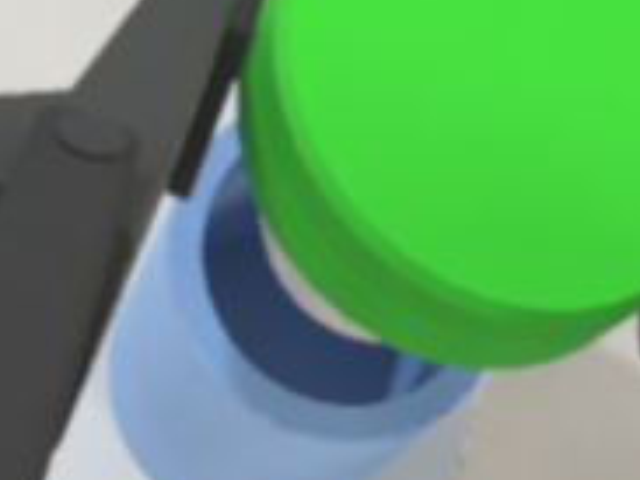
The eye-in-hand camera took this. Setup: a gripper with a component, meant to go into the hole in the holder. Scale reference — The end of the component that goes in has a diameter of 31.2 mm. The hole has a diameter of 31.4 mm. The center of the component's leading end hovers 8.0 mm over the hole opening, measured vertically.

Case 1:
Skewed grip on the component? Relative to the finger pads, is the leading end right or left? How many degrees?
left, 6°

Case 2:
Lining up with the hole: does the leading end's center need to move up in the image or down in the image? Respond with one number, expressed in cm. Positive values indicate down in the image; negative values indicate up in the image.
0.07

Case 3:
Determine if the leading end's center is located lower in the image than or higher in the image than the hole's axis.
higher

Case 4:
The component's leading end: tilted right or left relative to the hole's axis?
left

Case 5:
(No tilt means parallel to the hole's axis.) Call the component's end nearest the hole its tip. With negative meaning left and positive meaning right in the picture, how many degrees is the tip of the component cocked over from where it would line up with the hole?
-3°

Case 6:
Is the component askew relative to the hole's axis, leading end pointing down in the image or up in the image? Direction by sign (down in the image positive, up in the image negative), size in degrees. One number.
-1

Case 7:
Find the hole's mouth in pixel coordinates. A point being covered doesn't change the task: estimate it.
[346, 252]

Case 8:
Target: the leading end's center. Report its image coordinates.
[376, 219]

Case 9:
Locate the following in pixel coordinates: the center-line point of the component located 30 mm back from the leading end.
[489, 97]

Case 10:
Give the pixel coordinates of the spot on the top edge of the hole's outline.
[354, 118]

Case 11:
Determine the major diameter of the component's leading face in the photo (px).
241 px

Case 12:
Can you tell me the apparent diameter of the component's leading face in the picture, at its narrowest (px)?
214 px

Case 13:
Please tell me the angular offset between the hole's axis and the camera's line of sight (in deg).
26°

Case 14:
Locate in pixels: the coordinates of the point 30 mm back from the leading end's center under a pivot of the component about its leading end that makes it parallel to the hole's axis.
[474, 92]

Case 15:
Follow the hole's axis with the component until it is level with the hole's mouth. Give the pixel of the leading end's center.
[354, 247]
